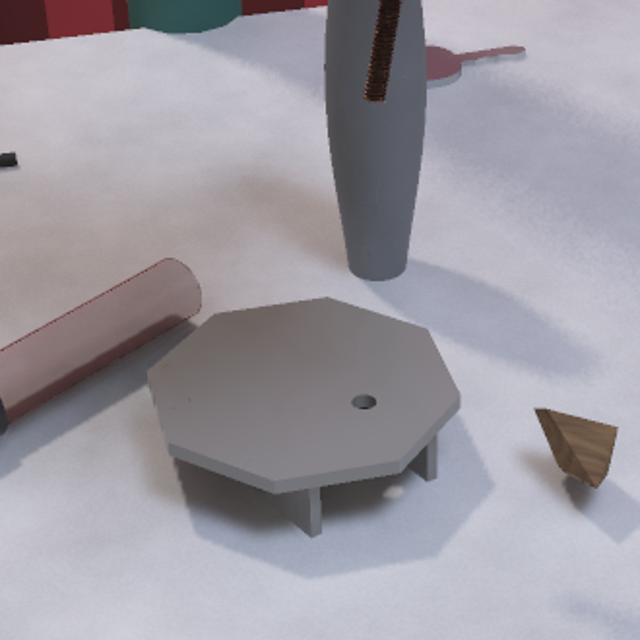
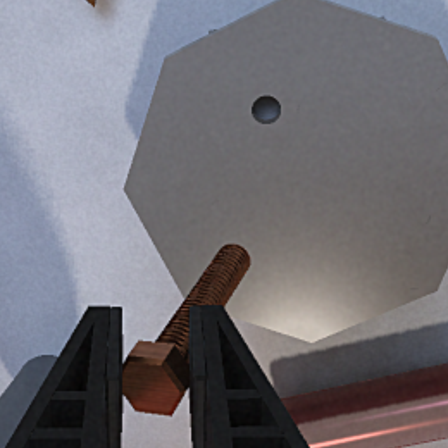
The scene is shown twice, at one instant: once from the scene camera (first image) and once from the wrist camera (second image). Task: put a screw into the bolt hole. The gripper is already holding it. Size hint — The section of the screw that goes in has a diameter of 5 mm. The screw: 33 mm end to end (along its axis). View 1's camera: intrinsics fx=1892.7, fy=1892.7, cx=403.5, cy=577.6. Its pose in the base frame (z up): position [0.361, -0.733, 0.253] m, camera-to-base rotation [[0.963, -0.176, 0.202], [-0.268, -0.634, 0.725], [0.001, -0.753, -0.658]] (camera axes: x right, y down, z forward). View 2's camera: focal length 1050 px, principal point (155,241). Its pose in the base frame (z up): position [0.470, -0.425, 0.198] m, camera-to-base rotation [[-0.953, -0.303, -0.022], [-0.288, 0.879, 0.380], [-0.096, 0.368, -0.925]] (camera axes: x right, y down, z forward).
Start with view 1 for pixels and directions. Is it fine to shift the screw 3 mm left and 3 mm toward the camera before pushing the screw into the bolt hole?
No. Tilt the screw's tail end 10.3 deg left and 13.5 deg toward the camera, pivoting on its tip. Then make that move, and push it straight in.
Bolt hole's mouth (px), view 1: (364,402)
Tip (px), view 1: (373,100)
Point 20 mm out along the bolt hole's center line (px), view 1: (362,332)
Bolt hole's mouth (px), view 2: (266,110)
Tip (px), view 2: (234,258)
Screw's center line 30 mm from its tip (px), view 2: (157,374)
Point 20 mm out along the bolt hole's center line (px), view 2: (266,136)
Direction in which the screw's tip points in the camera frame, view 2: [0.36, -0.44, 0.82]
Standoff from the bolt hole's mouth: 77 mm
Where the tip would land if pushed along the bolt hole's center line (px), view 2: (244,115)
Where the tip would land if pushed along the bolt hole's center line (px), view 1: (377,393)

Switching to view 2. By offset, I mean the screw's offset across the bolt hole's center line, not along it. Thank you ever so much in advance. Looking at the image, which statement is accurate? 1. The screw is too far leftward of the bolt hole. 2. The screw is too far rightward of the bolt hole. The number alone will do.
1
